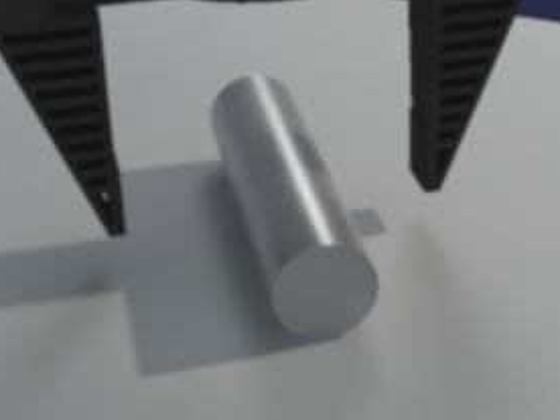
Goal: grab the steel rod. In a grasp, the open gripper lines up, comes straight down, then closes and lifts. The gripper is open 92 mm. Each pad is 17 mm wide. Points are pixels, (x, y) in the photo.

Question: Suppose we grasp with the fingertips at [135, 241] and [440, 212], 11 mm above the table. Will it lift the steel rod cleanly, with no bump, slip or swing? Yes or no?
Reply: Yes
